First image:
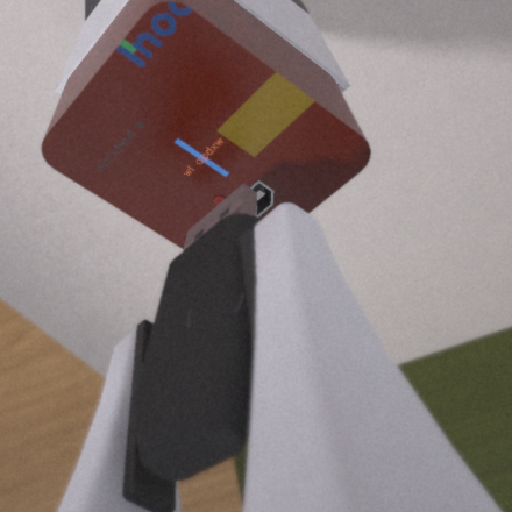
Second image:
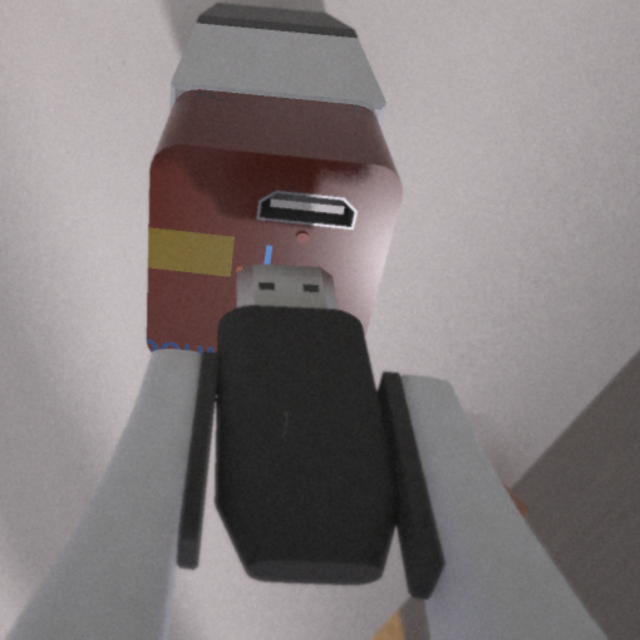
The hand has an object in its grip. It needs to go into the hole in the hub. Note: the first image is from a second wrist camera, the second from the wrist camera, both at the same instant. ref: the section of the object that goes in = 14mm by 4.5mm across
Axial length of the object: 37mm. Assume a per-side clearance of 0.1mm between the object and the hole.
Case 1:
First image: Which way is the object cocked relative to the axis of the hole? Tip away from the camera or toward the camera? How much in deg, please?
Away, 3°

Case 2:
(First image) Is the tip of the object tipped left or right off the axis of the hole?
Right

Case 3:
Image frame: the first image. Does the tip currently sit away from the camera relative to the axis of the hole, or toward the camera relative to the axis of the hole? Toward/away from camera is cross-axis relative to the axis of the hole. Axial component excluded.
Toward
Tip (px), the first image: [225, 215]
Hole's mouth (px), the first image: [241, 213]
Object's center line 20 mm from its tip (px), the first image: [210, 314]
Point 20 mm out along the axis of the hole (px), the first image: [254, 306]
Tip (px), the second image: [284, 274]
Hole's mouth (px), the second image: [307, 209]
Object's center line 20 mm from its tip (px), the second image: [297, 402]
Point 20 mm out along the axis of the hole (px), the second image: [315, 298]
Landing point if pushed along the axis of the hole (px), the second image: [283, 243]
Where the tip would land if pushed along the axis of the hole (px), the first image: [222, 184]
